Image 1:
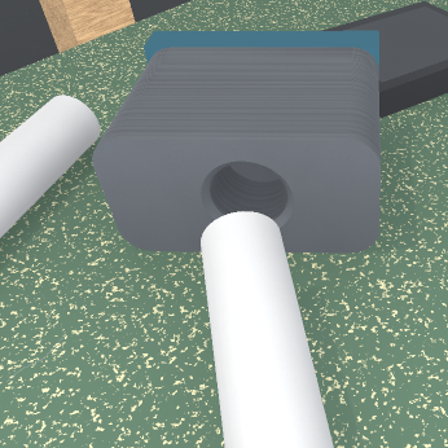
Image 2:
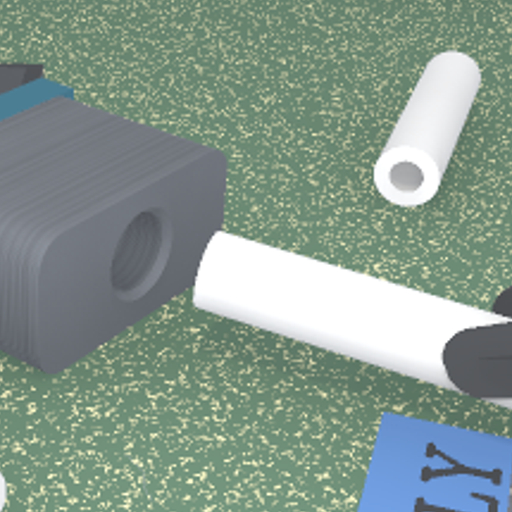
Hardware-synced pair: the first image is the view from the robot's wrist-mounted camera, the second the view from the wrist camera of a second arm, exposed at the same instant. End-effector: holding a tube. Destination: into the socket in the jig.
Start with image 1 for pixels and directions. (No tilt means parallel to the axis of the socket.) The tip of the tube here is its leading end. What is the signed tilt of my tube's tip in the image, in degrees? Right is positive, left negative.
-17°

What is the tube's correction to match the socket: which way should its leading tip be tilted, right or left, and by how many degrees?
Right, 17 degrees

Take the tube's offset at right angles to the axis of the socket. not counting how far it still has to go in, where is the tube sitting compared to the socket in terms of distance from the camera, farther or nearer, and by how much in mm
nearer, 2.4 mm

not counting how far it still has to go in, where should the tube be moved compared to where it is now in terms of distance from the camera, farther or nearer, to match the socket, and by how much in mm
farther, 2.4 mm

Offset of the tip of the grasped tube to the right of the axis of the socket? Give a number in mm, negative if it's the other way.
0.8
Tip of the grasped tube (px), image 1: (241, 240)
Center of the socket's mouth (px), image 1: (247, 199)
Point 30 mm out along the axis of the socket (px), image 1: (225, 290)
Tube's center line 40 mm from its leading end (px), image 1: (271, 402)
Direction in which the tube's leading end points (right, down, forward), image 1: [-0.25, -0.73, 0.63]
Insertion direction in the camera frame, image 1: [0.03, -0.70, 0.71]
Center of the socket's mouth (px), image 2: (142, 254)
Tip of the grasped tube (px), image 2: (208, 269)
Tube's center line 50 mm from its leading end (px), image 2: (434, 339)
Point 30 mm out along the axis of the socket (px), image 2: (253, 300)
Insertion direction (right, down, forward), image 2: [-0.76, -0.33, 0.56]
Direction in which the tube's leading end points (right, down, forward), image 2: [-0.90, -0.29, 0.32]
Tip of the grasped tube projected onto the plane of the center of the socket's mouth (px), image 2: (146, 244)
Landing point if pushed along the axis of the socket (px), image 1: (252, 193)
